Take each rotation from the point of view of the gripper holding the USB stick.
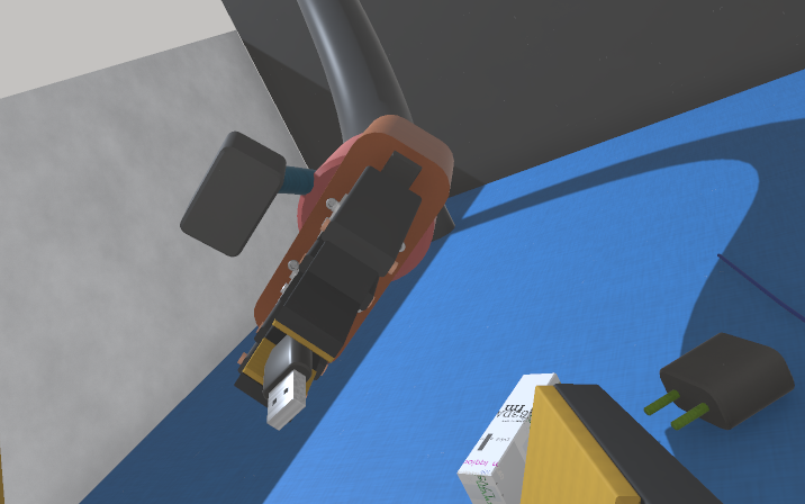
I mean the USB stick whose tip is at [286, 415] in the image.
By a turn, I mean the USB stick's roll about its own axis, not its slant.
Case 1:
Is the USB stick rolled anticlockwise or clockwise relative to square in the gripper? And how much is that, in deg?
10° anticlockwise
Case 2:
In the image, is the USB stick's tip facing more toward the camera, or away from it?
Toward
